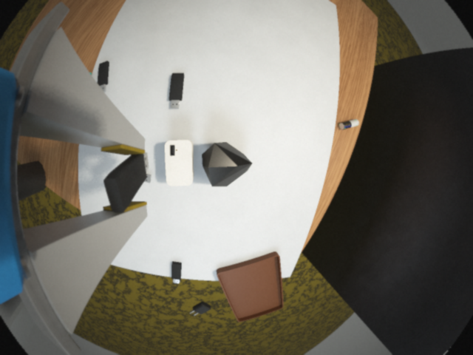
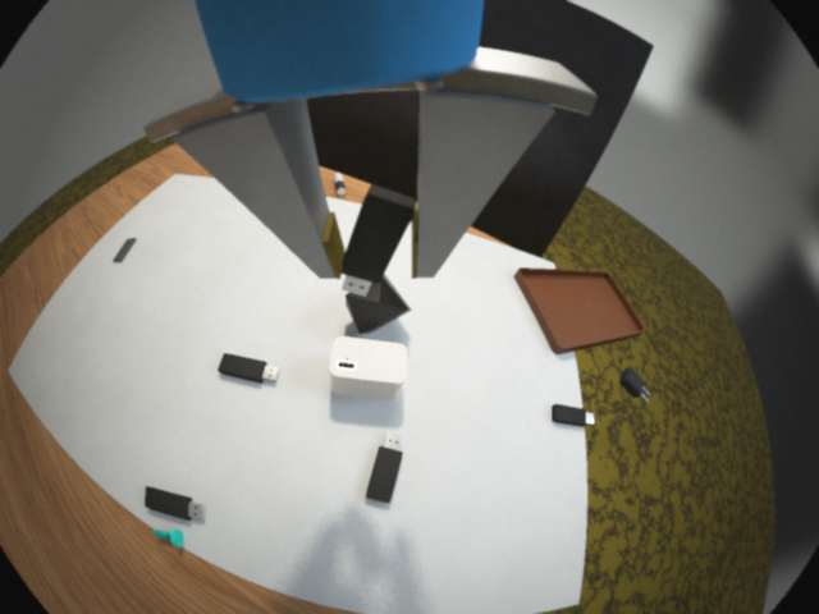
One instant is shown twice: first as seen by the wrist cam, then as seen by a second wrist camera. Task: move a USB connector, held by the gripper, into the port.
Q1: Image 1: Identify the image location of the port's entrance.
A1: (172, 150)
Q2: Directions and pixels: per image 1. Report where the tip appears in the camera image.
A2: (145, 160)
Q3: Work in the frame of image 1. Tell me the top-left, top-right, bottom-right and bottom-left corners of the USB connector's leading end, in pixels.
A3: (141, 152), (147, 152), (149, 167), (143, 168)
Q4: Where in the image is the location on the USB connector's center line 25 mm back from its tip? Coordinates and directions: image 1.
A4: (133, 172)
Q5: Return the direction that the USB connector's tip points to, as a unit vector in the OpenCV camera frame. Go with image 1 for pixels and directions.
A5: [-0.20, -0.39, 0.90]
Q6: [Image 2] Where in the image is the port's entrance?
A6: (346, 365)
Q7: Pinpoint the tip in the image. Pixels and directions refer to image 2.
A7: (353, 290)
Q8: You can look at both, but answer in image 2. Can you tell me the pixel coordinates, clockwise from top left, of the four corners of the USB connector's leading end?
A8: (342, 283), (366, 289), (365, 296), (341, 290)
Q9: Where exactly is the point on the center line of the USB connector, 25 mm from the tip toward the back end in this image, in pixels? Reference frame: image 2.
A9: (369, 252)
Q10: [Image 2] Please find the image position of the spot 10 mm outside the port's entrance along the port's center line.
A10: (346, 358)
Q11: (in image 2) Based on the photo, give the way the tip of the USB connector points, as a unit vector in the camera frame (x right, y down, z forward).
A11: [-0.38, 0.58, 0.71]
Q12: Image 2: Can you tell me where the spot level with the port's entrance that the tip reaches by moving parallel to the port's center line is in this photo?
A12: (347, 371)
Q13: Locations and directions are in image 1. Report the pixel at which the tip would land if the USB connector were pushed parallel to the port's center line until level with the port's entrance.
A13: (168, 151)
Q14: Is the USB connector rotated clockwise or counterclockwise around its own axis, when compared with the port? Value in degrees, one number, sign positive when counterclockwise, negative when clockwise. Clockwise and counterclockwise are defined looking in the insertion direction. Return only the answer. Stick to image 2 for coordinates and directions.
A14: 0
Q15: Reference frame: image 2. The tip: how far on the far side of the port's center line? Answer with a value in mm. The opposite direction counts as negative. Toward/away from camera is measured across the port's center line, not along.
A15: -5.2
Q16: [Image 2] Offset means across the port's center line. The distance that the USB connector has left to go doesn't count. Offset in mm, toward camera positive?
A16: 5.2 mm
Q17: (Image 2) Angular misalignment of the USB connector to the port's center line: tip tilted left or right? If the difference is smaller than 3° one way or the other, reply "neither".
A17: left
